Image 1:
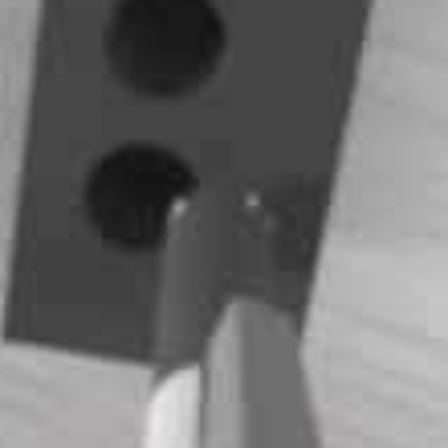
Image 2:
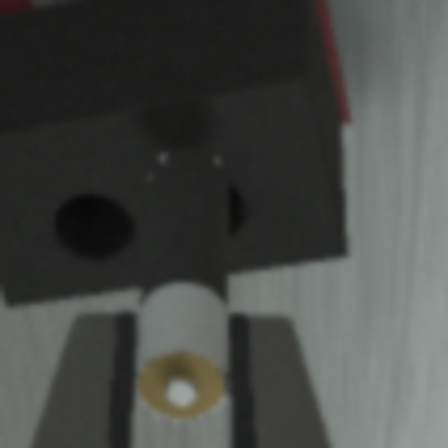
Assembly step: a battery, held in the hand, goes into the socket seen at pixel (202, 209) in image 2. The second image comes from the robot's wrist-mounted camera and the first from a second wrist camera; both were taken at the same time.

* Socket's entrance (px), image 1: x=143, y=200
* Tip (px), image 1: x=219, y=232
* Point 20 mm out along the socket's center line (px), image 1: x=122, y=288
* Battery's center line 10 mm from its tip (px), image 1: x=217, y=283
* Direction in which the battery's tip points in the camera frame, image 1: [0.03, -0.52, 0.86]
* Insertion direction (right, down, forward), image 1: [0.07, -0.45, 0.89]
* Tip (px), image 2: x=189, y=178
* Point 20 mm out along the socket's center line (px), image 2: x=193, y=299
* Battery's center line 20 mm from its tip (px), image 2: x=186, y=261
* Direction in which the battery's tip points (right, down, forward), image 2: [0.02, -0.56, 0.83]
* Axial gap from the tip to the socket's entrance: 3.8 mm
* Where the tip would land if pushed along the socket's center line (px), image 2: x=190, y=163
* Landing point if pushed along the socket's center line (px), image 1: x=221, y=216

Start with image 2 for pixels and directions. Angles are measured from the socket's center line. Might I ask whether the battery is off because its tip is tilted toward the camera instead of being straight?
No

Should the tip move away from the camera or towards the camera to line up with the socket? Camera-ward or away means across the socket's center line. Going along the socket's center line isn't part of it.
Away

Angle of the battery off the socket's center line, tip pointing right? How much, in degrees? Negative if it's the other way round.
-2.7

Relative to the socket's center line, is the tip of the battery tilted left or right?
Left
